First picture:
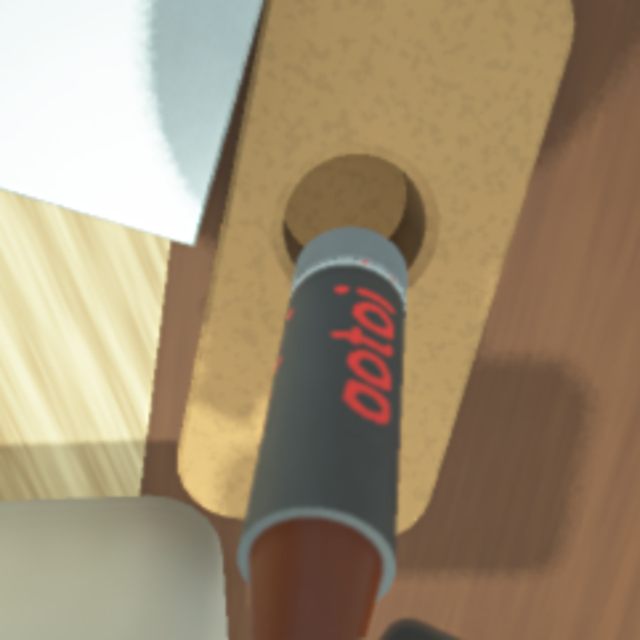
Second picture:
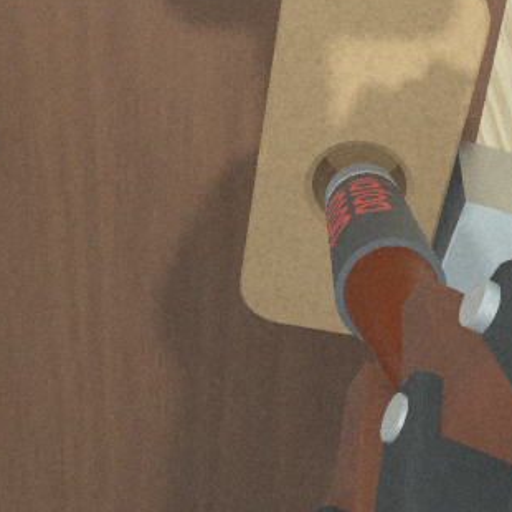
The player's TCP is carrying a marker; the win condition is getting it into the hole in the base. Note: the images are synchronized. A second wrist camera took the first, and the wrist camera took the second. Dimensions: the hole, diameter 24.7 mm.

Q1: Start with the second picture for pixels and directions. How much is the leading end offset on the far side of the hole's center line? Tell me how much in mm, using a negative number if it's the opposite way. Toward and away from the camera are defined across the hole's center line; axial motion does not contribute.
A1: -4.6
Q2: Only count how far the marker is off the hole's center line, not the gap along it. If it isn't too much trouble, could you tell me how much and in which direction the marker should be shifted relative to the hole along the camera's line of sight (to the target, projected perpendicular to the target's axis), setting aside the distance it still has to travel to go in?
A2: 4.6 mm away from the camera
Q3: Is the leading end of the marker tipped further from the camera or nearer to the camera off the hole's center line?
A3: Further
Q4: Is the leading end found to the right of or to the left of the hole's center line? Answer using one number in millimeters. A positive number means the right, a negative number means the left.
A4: 1.0
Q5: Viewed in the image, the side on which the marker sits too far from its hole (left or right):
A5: Right
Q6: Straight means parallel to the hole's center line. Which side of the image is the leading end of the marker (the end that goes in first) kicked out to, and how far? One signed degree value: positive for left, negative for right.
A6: 6°
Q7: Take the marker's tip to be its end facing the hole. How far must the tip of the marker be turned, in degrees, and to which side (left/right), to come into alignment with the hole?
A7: 6 degrees, right
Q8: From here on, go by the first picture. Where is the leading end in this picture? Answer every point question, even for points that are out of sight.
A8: [351, 274]
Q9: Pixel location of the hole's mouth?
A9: [355, 229]
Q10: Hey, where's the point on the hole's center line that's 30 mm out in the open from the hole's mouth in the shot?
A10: [372, 276]
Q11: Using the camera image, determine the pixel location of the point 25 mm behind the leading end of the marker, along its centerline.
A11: [340, 365]
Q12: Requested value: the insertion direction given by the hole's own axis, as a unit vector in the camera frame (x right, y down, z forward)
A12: [0.00, -0.40, 0.92]
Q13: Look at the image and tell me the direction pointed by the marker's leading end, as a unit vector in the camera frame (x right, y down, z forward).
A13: [0.13, -0.64, 0.76]
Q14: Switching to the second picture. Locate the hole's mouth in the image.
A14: [359, 190]
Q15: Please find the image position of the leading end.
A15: [362, 199]
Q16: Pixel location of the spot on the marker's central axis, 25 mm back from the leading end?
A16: [371, 227]
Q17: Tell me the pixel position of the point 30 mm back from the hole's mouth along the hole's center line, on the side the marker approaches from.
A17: [351, 257]
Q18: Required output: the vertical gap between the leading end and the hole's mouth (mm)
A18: 12.2
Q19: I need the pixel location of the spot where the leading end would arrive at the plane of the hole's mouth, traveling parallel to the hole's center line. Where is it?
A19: [364, 175]
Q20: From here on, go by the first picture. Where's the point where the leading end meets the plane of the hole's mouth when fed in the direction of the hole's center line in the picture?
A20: [345, 255]
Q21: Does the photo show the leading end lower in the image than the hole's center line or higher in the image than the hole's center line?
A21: Lower
